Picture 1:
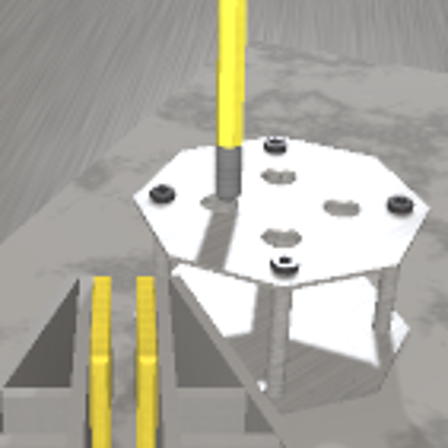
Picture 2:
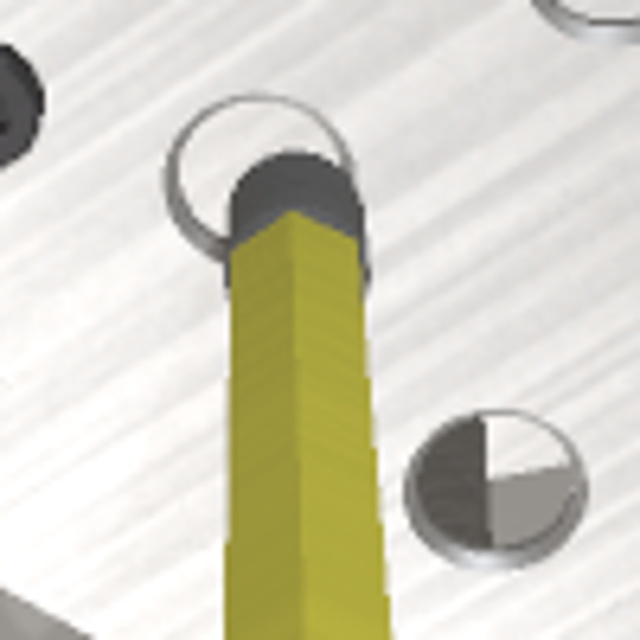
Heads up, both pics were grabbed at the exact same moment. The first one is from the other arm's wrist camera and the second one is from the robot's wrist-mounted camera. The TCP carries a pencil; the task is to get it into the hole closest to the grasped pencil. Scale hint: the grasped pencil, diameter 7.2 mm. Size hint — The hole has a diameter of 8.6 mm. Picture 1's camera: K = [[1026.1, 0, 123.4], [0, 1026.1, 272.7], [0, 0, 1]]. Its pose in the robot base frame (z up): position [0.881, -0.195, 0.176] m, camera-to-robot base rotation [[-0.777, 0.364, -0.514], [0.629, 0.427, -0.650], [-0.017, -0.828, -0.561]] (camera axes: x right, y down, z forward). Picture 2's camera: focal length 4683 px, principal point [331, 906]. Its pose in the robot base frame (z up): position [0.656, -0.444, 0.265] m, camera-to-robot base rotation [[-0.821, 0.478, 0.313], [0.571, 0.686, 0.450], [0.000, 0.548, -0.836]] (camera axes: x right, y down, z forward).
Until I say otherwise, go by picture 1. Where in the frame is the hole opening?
[219, 203]
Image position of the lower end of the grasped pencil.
[227, 198]
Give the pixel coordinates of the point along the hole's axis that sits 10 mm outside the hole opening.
[221, 169]
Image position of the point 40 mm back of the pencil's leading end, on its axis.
[231, 42]
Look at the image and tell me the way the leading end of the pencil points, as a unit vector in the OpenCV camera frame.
[0.02, 0.93, 0.38]
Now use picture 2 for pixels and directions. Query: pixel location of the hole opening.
[259, 183]
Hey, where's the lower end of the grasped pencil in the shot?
[295, 214]
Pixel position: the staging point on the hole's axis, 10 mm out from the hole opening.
[257, 266]
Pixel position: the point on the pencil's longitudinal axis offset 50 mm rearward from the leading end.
[304, 486]
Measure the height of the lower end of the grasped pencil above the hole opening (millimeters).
2 mm
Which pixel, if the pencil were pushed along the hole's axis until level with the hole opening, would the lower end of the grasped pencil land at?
[295, 199]
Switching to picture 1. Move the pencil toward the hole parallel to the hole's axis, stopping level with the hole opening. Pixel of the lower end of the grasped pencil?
[227, 204]
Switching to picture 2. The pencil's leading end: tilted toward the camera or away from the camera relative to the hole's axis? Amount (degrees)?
Away, 12°
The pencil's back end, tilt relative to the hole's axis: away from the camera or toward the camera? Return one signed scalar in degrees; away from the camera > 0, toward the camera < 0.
-12
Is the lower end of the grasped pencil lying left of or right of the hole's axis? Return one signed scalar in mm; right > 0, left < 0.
2
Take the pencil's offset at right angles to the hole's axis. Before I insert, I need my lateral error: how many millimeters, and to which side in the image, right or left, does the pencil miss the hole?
2 mm, right
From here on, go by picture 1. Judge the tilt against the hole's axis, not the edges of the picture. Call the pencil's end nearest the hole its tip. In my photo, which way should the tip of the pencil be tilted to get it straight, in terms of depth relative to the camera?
Away from the camera
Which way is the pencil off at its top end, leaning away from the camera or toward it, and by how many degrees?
Away from the camera, 12°
